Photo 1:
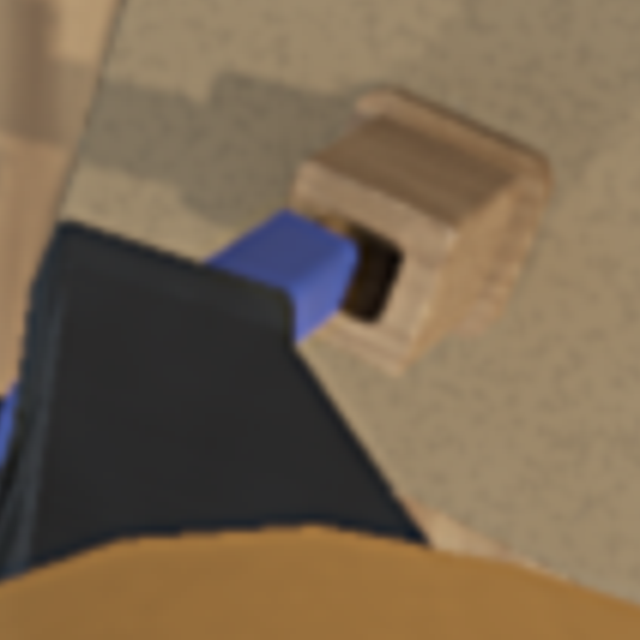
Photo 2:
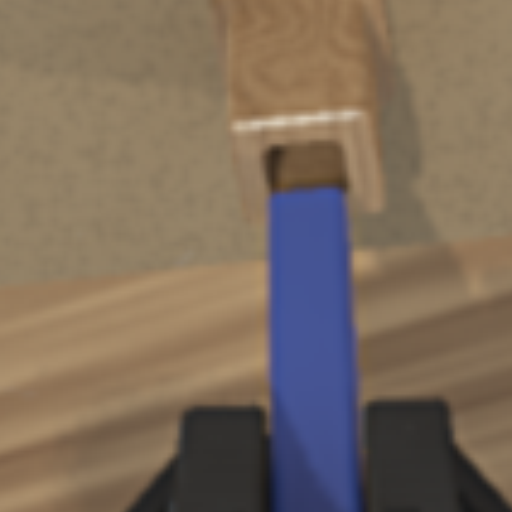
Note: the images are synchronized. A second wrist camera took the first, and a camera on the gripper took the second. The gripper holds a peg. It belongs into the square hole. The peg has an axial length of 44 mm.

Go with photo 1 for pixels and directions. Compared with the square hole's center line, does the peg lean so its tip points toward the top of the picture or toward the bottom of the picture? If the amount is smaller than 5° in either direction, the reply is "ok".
ok
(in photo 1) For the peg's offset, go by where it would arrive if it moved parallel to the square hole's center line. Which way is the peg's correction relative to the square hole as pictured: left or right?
Right
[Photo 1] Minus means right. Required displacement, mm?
-2.5 mm
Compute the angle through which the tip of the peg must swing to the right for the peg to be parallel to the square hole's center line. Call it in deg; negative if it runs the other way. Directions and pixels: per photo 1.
-1
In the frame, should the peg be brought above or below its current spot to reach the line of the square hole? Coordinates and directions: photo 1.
Below
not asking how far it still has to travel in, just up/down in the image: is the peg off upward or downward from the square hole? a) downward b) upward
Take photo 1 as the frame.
b
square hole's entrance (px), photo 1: (349, 269)
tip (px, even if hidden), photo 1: (306, 263)
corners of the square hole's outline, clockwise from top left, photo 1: (321, 207), (408, 248), (377, 330), (292, 289)
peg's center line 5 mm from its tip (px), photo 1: (281, 281)
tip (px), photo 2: (308, 214)
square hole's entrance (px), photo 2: (306, 171)
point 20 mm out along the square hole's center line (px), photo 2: (310, 340)
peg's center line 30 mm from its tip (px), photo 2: (318, 488)
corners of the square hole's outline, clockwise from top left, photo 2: (261, 147), (341, 139), (351, 195), (272, 203)
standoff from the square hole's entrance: 3.0 mm
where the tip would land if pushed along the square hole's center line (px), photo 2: (308, 190)
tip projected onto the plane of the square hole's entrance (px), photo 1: (321, 253)
